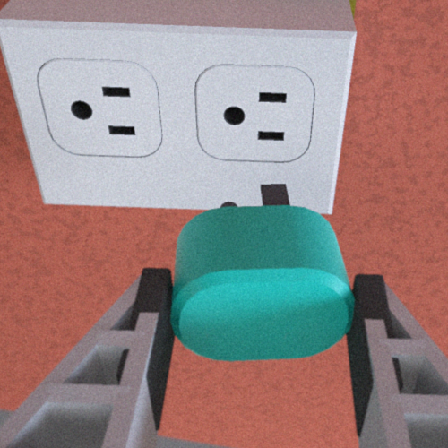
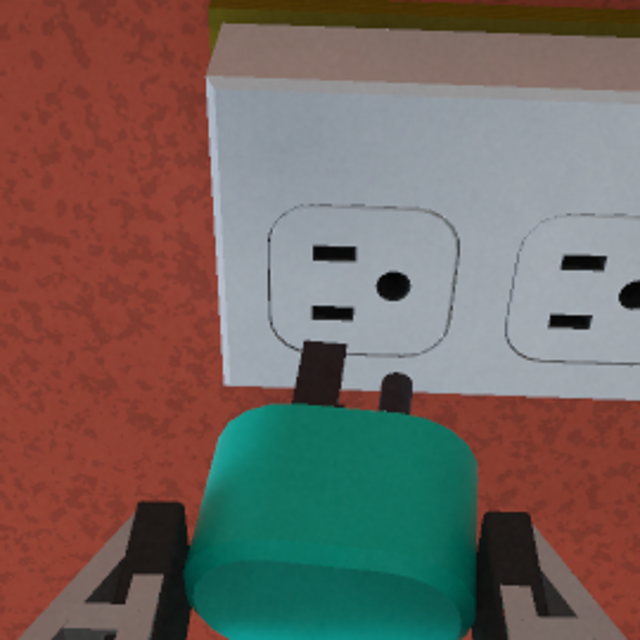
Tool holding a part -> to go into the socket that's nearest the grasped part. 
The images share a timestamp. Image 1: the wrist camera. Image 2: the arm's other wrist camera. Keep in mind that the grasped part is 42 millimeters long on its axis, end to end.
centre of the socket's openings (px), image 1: (254, 116)
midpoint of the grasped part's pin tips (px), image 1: (252, 207)
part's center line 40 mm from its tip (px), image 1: (263, 315)
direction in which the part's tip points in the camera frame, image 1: [-0.07, -0.57, 0.82]
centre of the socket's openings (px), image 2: (361, 285)
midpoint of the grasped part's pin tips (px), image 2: (358, 378)
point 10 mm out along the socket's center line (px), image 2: (361, 315)
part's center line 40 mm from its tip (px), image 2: (328, 599)
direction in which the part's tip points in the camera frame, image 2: [0.11, -0.74, 0.66]
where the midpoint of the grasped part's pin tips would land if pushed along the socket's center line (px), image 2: (359, 257)
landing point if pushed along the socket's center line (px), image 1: (256, 133)
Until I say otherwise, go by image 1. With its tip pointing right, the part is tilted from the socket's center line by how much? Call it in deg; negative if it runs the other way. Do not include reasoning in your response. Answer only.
-5
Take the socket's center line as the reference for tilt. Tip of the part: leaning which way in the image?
Left
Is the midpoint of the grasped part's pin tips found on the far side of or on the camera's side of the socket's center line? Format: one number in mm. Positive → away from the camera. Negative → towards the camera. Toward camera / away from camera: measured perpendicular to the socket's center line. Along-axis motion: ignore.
5.7
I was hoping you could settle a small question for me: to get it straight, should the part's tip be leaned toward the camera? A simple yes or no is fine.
Yes
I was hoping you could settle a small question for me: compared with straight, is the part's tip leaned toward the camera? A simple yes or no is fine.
No
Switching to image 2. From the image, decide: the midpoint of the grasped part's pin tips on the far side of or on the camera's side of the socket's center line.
camera's side
